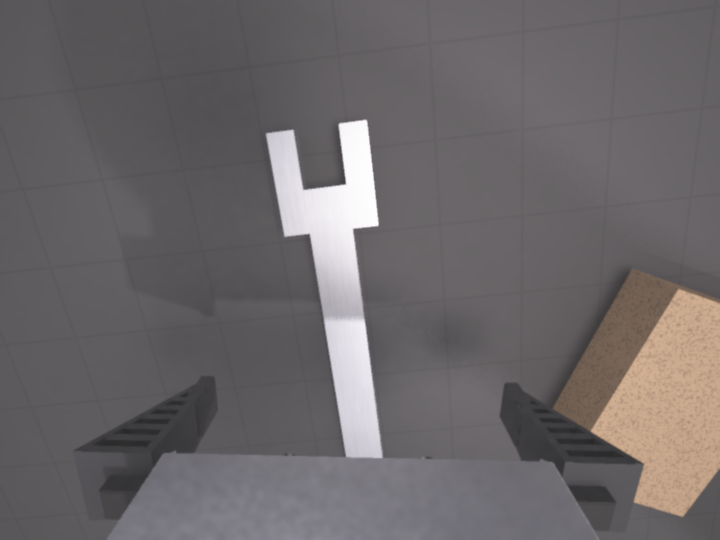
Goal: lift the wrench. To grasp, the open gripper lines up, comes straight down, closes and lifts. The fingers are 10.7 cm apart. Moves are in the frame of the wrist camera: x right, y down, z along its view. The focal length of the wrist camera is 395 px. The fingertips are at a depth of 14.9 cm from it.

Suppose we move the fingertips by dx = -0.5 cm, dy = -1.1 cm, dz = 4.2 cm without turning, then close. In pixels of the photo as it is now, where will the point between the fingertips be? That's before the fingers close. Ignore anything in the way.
(349, 345)

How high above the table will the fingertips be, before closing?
0.4 cm

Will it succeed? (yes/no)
yes

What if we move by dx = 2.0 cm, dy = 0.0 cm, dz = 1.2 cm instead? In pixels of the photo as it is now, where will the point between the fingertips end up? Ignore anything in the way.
(409, 386)

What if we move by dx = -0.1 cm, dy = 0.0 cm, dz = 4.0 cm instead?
(357, 369)

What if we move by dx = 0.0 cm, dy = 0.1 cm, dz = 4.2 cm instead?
(359, 371)

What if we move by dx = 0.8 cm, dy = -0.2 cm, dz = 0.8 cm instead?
(378, 385)
